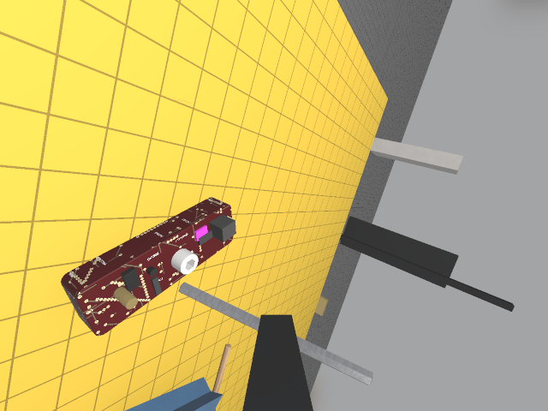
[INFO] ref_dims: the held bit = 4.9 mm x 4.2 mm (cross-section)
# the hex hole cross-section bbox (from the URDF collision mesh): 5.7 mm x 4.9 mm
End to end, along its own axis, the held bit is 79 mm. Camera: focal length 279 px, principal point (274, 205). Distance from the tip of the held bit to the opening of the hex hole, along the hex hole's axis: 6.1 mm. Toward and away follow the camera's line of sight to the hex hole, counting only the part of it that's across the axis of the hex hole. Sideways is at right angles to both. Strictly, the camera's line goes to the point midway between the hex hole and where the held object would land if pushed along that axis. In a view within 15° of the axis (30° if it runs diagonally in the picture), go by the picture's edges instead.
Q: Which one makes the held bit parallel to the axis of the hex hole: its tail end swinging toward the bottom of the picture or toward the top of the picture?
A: down
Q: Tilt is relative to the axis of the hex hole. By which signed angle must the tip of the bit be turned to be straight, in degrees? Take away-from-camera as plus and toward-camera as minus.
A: +14°
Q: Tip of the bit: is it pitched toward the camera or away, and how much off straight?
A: Toward, 14°
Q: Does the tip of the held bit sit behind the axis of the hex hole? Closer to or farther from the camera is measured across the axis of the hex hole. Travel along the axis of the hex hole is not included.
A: no
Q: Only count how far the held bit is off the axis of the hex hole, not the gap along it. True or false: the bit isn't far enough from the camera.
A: True
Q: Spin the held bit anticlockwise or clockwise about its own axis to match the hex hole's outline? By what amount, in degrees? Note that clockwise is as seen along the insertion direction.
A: Hard to tell from this view: probably between 9° clockwise and 26° anticlockwise. I'd look again from closer, or from another side.
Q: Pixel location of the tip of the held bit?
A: (181, 287)
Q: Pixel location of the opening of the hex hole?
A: (190, 264)
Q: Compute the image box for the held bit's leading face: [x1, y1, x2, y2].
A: [178, 281, 185, 292]
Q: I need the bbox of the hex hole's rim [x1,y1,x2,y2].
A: [185, 259, 195, 270]
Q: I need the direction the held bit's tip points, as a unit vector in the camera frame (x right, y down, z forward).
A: [-0.91, -0.34, 0.24]
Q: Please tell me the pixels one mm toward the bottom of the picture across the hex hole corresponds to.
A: 2.4
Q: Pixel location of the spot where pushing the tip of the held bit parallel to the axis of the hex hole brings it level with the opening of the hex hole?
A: (172, 280)
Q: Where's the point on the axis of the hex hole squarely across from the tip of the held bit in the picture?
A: (199, 270)
